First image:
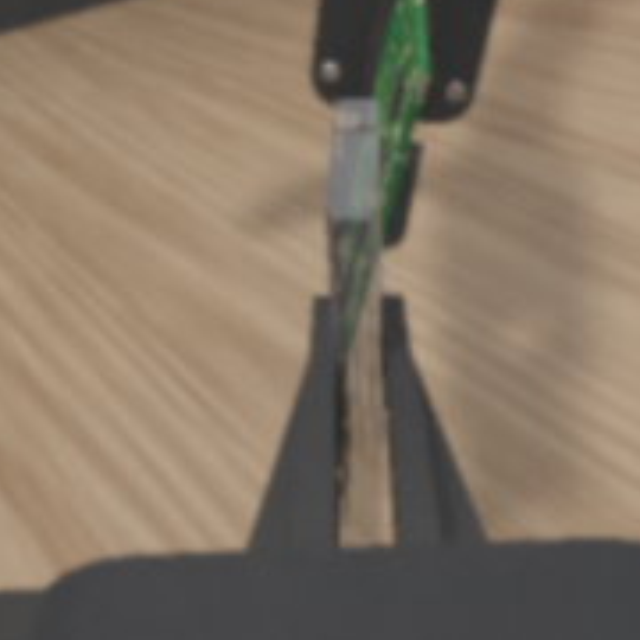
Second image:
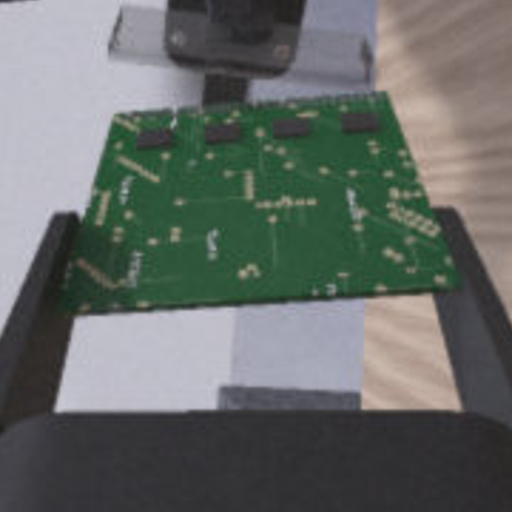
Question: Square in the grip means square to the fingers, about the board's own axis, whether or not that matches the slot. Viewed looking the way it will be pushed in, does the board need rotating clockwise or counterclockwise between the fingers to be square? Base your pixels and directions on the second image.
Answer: clockwise
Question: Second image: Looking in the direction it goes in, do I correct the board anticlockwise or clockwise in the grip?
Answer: clockwise
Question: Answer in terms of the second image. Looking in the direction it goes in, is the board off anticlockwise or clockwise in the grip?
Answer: anticlockwise
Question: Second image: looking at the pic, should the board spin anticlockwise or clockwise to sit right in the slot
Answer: clockwise
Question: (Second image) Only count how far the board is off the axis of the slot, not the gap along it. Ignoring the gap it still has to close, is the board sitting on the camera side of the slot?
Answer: No
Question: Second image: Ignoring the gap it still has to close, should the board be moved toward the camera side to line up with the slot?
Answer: Yes
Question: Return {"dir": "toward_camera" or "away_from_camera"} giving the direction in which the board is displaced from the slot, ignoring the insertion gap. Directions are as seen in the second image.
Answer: {"dir": "away_from_camera"}
